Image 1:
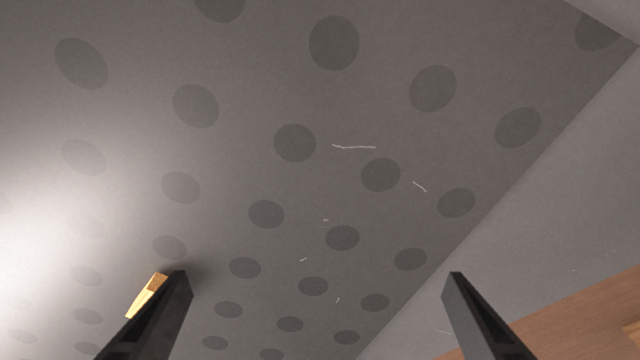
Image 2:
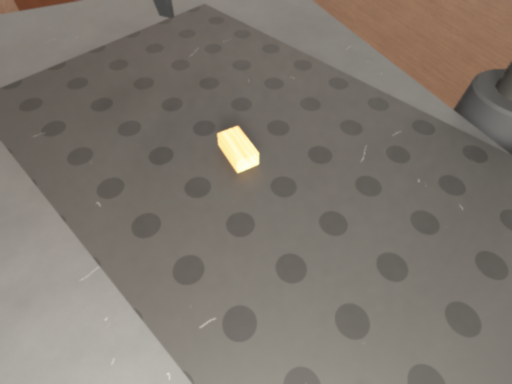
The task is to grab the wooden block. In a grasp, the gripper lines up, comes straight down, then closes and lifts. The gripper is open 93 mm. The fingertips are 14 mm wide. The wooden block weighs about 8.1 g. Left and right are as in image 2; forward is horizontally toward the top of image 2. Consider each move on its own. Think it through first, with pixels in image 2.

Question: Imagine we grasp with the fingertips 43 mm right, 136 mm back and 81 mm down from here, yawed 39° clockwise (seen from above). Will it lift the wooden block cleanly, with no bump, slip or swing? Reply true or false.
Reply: Open fingertips: (186, 160) and (269, 128)
Their height above the table: -5 mm
Way in: a finger hits the table at (269, 120).
Answer: false

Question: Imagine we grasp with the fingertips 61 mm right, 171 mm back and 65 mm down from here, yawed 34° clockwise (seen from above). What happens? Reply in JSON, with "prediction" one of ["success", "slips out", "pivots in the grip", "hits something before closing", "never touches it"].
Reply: Open fingertips: (201, 181) and (288, 139)
Their height above the table: 12 mm
Way in: clear.
The fingers overlap it by 4 mm from their tips.
Width at the pads: 22 mm
Once gripped, the pads press on it head-on.
Weight: about 8.1 g
Center of mass: (237, 148), 17 mm horizontally from the middle of where it's gripped
The pads can hold that.
Answer: {"prediction": "success"}

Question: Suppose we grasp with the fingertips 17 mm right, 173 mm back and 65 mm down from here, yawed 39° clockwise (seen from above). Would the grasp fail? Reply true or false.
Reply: Open fingertips: (147, 179) and (243, 143)
Their height above the table: 11 mm
Way in: a finger hits the wooden block at (251, 143).
Answer: true
